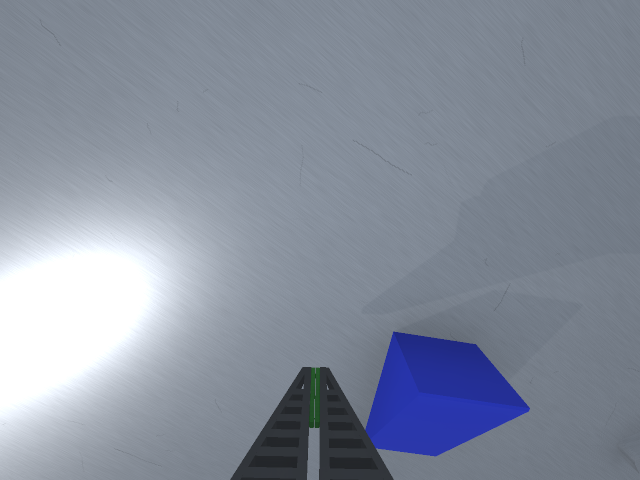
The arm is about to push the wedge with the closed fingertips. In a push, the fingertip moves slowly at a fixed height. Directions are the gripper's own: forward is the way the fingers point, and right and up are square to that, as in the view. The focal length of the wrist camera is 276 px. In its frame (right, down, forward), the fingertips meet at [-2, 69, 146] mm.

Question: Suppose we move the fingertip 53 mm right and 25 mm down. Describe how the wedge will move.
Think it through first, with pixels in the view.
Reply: The push goes from [315, 370] to [410, 409].
In the view, it goes mostly right.
The center of mass is at [430, 400]. Projected to the push's height, it's at [439, 420].
The push's line passes through the center of mass.
Pushing right, through the center of mass, slides it with almost no turn.
Answer: It slides along with almost no turn.

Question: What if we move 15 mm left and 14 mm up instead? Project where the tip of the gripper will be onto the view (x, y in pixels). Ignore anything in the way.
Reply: [286, 346]

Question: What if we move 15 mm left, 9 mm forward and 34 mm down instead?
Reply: [290, 404]

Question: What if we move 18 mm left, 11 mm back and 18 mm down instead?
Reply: [278, 414]
